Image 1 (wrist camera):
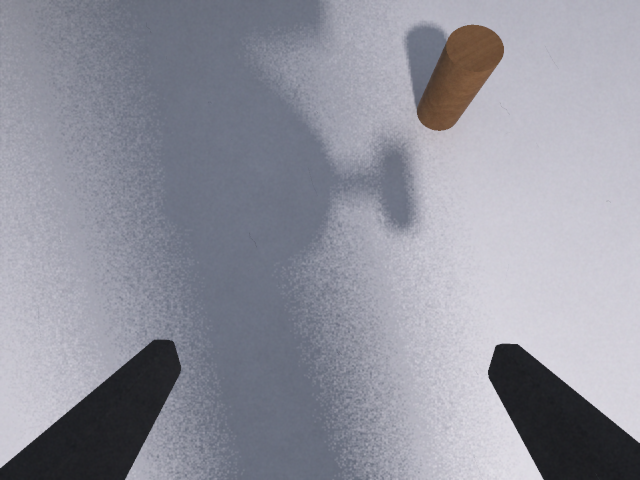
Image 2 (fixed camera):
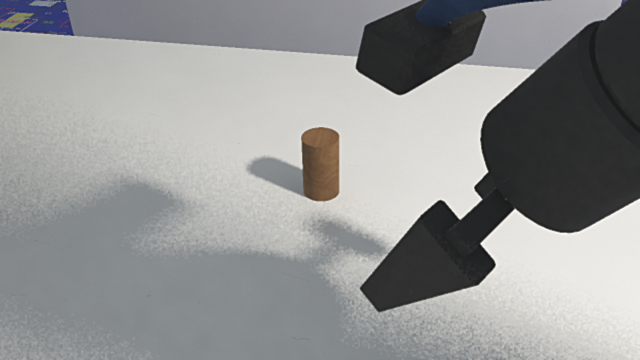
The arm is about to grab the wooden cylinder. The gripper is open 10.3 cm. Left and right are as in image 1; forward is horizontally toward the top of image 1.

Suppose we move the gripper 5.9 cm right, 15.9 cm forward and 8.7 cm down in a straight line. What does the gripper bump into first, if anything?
The table
